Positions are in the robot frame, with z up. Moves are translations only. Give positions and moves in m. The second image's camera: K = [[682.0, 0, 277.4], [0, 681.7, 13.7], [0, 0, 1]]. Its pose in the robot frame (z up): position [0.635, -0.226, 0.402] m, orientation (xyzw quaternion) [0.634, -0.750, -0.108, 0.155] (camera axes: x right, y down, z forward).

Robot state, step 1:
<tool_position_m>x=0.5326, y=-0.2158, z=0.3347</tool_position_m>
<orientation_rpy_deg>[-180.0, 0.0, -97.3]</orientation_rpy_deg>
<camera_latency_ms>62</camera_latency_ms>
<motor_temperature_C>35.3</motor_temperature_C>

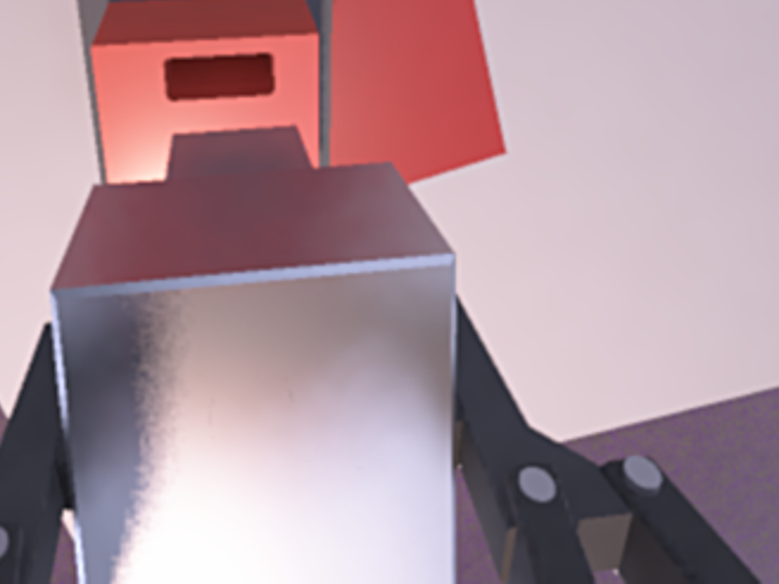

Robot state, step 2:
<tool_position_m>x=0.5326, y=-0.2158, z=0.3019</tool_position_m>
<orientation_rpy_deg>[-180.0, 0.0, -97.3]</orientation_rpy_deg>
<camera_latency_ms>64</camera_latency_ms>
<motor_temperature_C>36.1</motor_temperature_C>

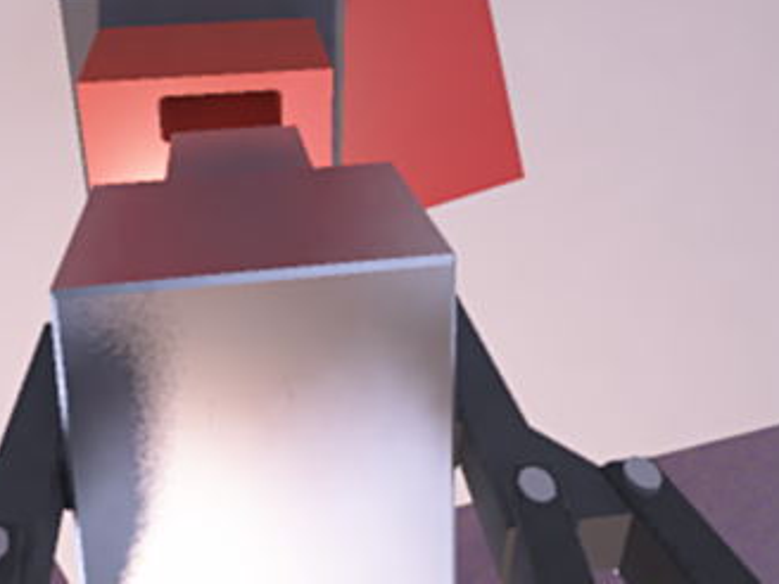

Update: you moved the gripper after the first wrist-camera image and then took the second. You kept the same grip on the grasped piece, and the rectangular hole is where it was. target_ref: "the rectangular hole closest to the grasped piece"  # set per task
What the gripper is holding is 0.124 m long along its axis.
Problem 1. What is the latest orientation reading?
[-180.0, 0.0, -97.3]
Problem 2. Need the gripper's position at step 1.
x=0.5326, y=-0.2158, z=0.3347
